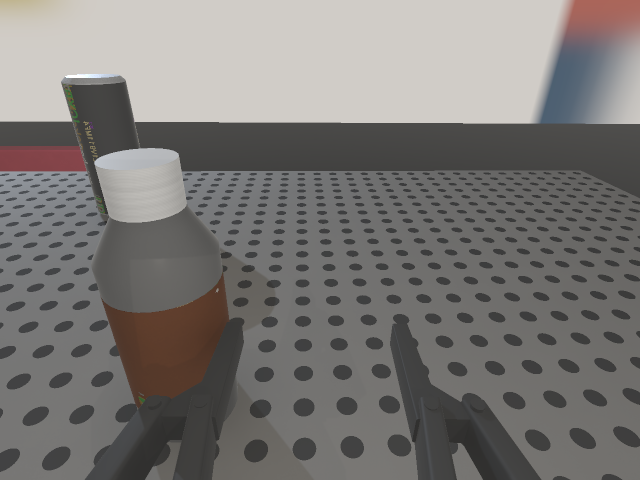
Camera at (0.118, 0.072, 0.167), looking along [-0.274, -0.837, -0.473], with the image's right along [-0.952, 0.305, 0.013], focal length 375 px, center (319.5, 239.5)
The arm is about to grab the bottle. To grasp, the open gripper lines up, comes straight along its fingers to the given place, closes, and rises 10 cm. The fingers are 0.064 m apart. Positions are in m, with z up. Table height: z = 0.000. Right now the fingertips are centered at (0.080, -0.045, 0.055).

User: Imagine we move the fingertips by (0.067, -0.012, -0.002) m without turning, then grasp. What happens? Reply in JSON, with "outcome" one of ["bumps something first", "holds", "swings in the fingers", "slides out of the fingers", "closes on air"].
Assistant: {"outcome": "slides out of the fingers"}

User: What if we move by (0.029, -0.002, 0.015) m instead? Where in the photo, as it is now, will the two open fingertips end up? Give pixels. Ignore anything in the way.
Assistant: (165, 313) and (326, 315)

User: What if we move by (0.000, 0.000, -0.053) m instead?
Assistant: (251, 414) and (380, 415)

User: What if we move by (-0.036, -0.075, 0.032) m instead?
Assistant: (284, 194) and (393, 196)

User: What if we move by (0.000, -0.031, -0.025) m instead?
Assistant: (239, 329) and (359, 330)
